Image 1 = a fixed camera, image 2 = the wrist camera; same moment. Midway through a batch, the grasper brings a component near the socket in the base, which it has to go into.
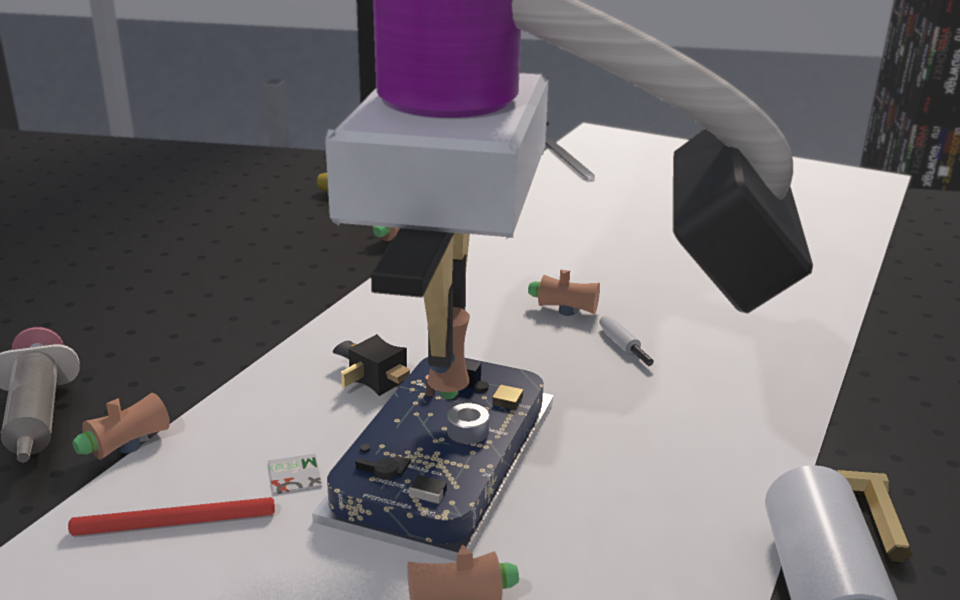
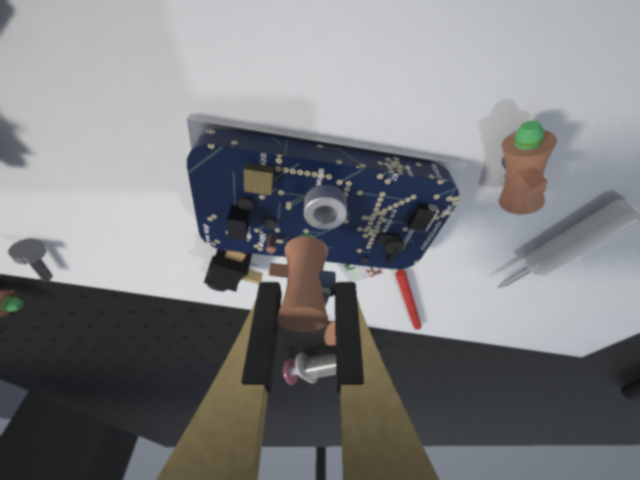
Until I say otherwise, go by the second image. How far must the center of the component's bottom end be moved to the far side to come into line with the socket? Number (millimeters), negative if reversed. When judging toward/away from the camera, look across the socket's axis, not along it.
-8.7

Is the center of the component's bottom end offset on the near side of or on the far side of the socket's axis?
far side

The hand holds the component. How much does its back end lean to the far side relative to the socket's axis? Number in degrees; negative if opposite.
0.0

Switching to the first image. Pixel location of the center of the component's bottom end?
[448, 395]

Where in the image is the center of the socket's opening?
[468, 414]

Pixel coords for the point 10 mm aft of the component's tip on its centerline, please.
[448, 371]

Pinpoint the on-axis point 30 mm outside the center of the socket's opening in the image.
[469, 339]

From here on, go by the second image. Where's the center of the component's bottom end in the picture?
[307, 237]

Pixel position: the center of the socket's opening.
[325, 214]

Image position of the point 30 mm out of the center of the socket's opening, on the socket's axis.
[325, 290]

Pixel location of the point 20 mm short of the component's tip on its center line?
[304, 285]

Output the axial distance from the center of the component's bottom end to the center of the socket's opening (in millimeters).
2.8 mm

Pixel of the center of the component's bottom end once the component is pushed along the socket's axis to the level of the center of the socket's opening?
[307, 232]

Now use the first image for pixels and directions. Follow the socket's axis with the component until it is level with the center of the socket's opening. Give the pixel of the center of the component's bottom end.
[448, 401]

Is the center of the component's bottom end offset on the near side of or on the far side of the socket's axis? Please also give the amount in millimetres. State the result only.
far side, 7.9 mm
